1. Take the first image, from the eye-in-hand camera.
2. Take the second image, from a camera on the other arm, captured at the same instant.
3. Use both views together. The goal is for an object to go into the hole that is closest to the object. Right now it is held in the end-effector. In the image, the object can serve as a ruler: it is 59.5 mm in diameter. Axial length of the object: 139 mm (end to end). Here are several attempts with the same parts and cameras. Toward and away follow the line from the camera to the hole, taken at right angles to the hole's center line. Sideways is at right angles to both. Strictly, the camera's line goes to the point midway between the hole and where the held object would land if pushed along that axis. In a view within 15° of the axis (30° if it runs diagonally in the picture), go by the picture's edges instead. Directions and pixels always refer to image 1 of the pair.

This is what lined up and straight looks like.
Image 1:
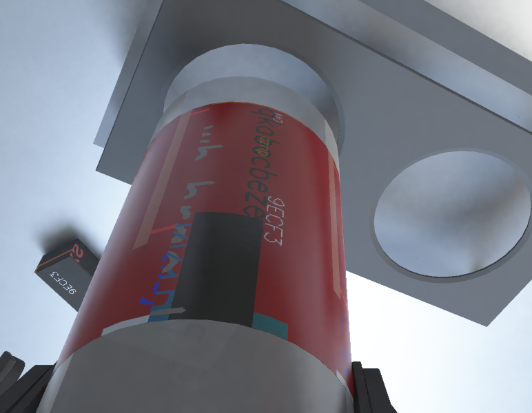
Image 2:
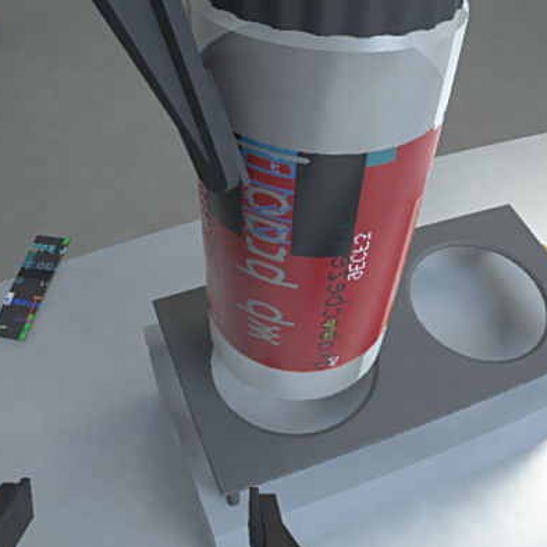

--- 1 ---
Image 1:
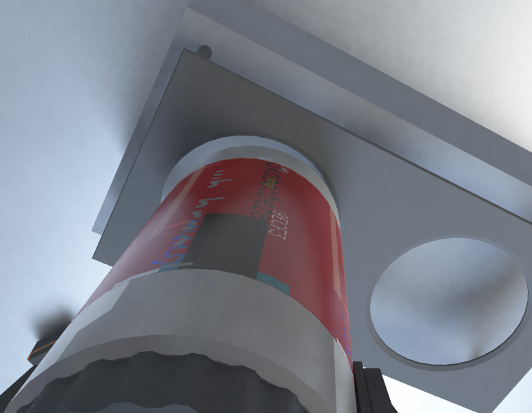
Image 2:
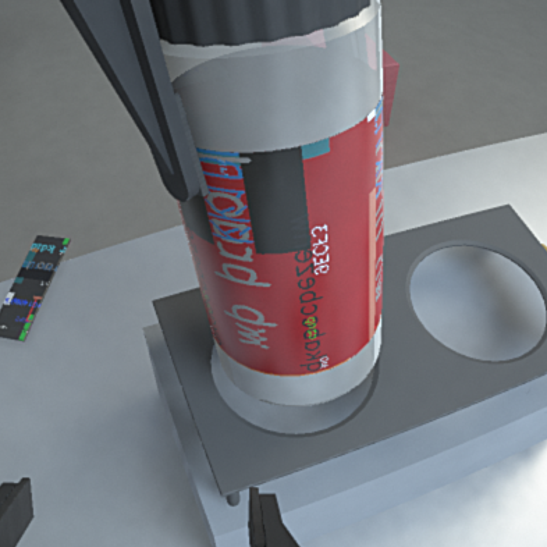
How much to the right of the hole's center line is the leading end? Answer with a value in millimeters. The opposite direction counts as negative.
2.7

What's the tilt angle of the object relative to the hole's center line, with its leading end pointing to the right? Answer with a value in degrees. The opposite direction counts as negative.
2

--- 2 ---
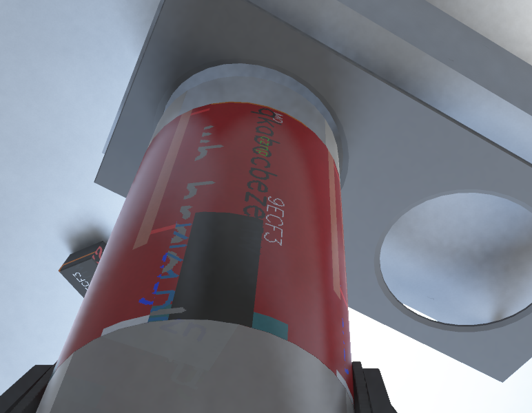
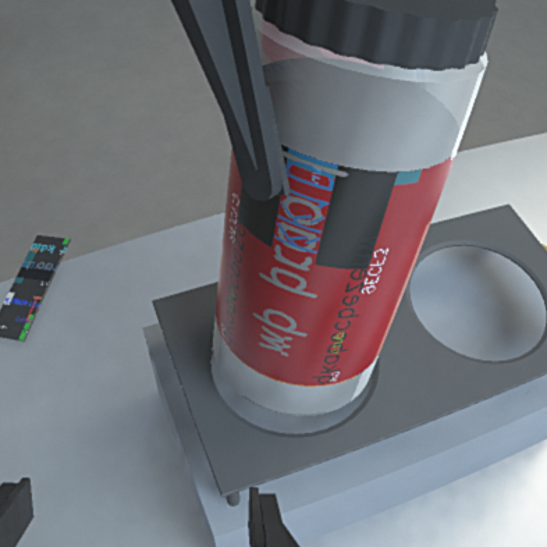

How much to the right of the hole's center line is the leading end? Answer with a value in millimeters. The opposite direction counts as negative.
-0.1

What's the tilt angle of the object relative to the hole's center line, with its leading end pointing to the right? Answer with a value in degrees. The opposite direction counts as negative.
-8

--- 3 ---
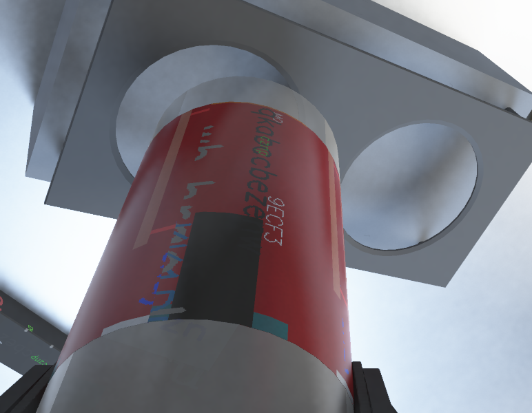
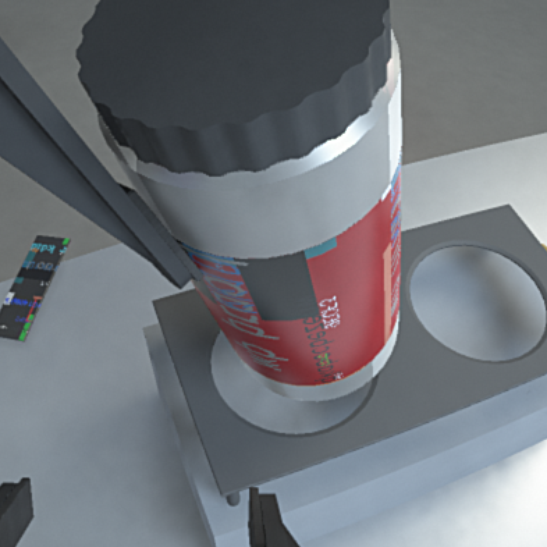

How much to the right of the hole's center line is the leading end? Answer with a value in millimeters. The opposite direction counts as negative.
7.8

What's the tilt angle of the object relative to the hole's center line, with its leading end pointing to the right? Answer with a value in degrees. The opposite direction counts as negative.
16

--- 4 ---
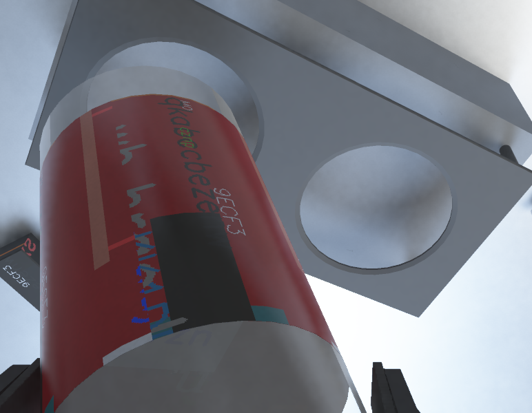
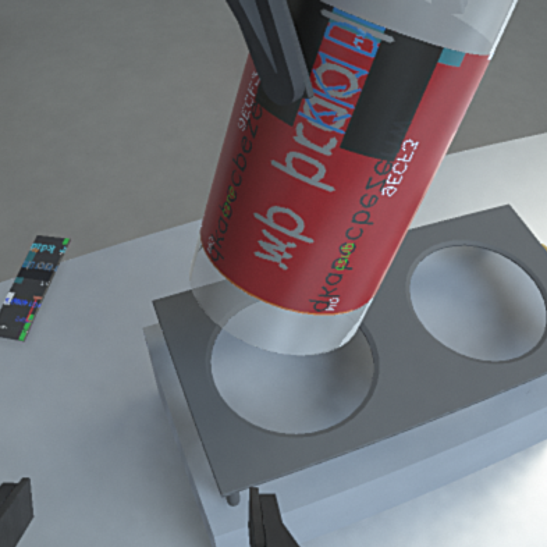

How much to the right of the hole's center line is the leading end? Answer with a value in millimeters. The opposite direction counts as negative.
-5.4

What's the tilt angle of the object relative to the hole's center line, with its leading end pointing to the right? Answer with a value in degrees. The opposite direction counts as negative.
-18
